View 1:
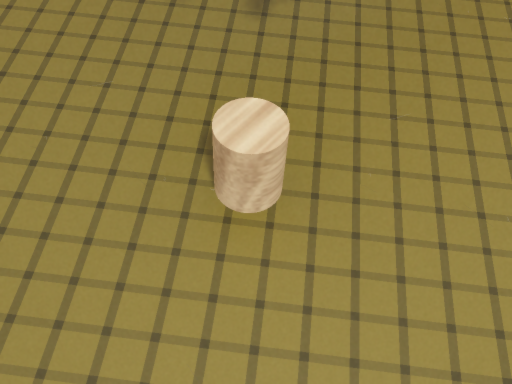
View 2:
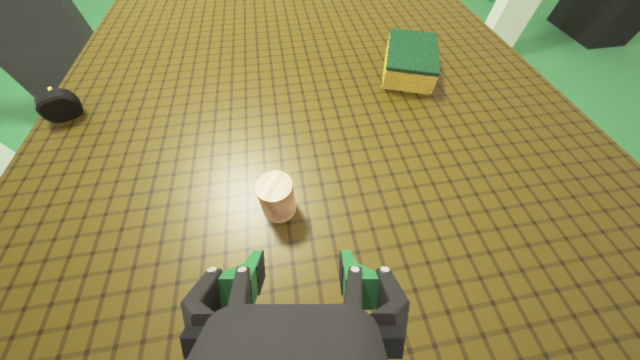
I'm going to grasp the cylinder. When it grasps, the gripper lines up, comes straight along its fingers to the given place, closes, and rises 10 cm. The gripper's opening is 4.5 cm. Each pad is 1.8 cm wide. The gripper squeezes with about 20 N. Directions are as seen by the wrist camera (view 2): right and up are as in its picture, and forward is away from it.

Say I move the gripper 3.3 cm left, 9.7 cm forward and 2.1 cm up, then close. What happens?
It's held firmly, and lifts cleanly.

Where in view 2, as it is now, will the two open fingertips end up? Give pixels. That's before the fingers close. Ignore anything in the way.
(252, 210) and (297, 210)

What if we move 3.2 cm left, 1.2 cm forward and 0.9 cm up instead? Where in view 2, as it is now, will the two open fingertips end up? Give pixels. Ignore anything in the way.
(219, 244) and (288, 244)

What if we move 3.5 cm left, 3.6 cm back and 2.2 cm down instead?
(173, 335) and (270, 335)

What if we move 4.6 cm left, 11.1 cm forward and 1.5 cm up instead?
(243, 214) and (286, 214)

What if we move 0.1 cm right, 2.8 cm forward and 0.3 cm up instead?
(274, 246) and (337, 246)
